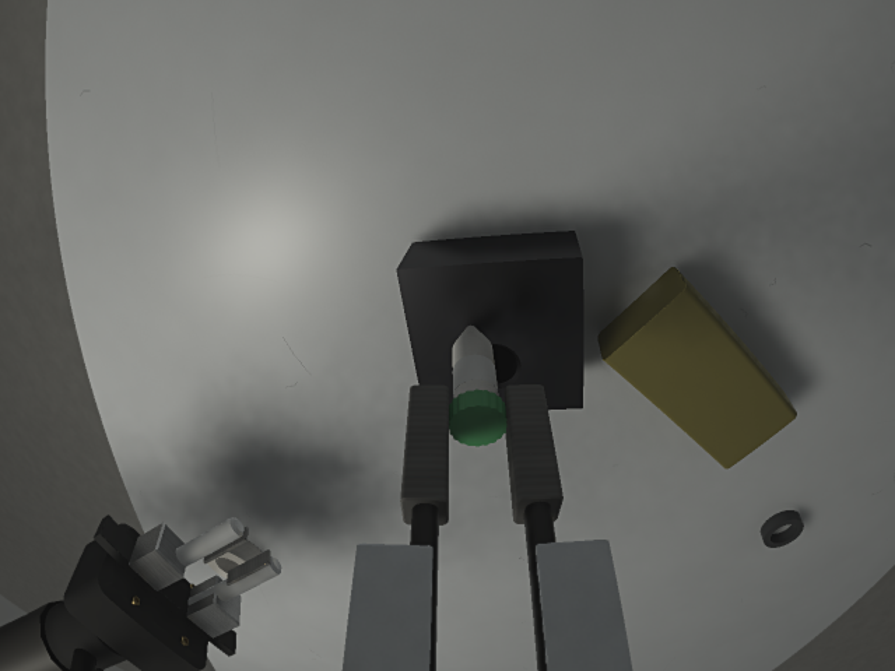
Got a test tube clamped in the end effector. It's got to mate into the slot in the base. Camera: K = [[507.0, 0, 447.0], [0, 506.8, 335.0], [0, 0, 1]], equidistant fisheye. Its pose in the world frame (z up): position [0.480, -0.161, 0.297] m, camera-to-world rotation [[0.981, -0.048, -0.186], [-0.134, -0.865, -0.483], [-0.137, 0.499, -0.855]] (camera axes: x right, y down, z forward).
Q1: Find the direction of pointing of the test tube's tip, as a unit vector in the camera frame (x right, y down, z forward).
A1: [-0.01, -0.58, 0.81]
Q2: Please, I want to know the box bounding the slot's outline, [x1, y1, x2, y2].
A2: [470, 347, 517, 385]
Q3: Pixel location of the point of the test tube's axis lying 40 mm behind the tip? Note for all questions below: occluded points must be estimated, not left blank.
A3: [477, 412]
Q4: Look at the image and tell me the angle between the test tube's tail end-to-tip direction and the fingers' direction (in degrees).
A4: 2°
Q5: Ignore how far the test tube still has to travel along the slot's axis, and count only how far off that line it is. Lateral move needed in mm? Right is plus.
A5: 9.9 mm
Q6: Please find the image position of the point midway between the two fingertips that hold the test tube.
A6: [476, 399]
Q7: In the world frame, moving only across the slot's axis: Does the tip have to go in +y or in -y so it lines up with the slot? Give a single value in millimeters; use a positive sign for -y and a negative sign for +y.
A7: +16.0
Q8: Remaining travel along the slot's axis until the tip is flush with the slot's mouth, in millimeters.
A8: 0.4 mm
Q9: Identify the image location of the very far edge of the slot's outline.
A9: [490, 385]
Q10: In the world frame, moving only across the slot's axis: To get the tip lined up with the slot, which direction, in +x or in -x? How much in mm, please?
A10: +x, 6.5 mm
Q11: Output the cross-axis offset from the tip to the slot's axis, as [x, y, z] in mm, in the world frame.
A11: [6.5, -16.0, 0.0]
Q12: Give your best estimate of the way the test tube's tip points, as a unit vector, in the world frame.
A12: [-0.13, 0.11, -0.99]
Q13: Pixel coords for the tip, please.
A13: [470, 329]
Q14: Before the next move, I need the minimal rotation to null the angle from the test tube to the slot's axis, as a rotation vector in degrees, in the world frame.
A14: [-7, -7, 0]
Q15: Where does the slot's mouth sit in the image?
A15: [494, 367]
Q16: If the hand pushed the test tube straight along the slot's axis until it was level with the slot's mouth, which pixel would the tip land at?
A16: [471, 328]
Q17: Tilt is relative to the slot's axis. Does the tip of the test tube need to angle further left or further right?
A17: Further right
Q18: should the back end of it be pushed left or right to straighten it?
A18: left
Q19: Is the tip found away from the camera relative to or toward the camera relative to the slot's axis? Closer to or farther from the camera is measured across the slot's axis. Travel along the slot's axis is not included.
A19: Toward
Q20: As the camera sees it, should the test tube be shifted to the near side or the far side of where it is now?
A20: the far side
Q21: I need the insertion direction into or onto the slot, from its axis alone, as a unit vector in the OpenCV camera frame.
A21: [0.14, -0.50, 0.86]
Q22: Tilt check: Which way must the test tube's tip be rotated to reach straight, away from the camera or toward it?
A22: The tip must be rotated 5° away from the camera.
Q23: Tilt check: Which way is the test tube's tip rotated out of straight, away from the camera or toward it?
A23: The tip is rotated 5° toward the camera.
